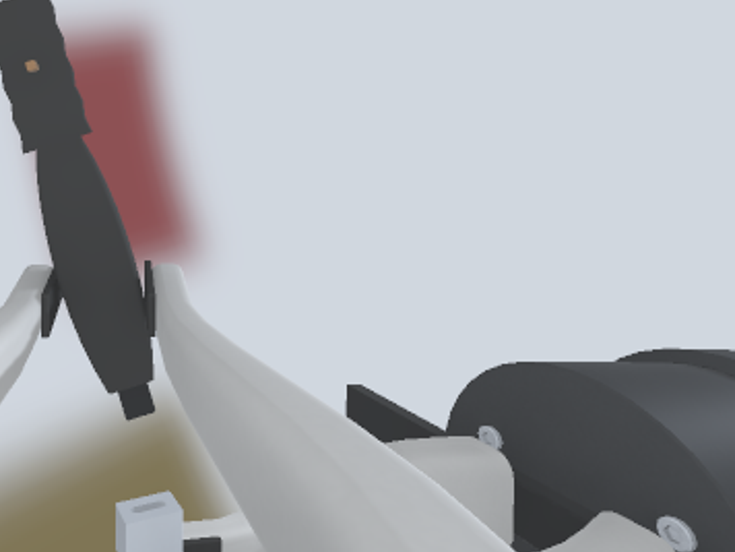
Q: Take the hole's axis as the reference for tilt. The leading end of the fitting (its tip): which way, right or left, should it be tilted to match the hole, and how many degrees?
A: Left, 17°

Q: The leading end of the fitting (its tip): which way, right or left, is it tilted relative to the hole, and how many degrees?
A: Right, 17°

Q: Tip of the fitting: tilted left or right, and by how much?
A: Right by 17°

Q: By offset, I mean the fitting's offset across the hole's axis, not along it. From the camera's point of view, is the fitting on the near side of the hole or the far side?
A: The far side.

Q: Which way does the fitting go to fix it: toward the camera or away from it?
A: Toward the camera, 1 mm.

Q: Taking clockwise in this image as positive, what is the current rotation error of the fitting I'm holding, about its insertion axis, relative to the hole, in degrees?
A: +21°

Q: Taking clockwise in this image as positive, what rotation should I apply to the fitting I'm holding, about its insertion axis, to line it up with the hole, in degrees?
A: -21°

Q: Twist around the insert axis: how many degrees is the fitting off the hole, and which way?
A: 21°, clockwise

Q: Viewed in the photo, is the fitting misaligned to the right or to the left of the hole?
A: Left

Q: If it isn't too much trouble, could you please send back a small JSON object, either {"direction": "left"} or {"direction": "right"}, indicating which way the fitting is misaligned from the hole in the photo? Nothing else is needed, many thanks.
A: {"direction": "left"}

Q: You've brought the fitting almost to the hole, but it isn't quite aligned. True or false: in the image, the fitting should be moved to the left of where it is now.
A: False

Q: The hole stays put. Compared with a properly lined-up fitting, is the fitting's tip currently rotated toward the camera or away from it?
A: The tip is rotated 3° away from the camera.

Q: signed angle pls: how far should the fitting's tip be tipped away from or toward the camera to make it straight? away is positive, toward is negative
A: -3°
